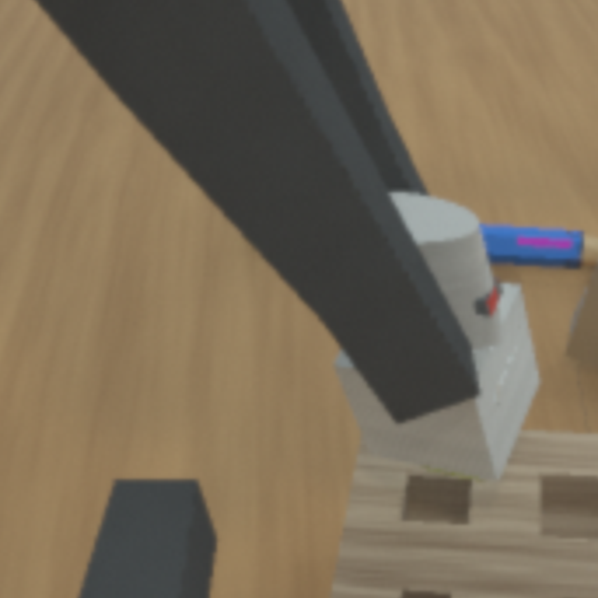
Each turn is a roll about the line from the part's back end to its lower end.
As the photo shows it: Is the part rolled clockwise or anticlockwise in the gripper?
Clockwise

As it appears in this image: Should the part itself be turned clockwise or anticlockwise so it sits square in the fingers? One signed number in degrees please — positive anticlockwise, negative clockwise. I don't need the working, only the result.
29

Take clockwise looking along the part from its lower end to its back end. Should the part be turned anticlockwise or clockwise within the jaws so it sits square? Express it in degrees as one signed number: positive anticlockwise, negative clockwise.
-29
